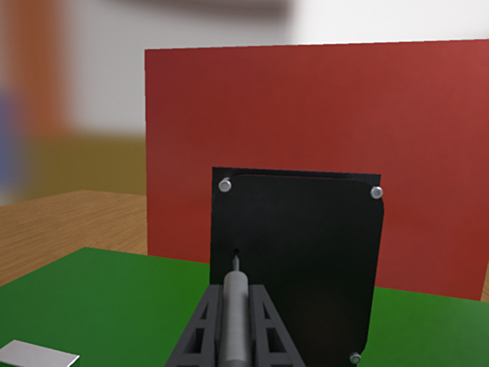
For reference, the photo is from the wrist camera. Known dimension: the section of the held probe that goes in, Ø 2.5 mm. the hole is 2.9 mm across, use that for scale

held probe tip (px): (236, 255)

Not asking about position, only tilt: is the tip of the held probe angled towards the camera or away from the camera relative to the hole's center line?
towards

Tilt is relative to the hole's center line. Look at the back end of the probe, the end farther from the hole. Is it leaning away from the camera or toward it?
Away
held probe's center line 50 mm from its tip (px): (235, 358)
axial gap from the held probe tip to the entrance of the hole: 0.20 cm
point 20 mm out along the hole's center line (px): (234, 271)
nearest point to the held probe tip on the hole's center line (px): (236, 252)
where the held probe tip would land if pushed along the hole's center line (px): (236, 254)

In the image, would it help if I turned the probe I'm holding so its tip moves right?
Yes
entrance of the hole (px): (236, 251)

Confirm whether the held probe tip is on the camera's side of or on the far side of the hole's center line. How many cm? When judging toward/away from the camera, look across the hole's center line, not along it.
far side, 0.15 cm

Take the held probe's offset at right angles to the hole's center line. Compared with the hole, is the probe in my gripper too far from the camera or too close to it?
It's too far from the camera.
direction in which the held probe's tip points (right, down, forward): [-0.03, -0.31, 0.95]
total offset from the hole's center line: 0.15 cm
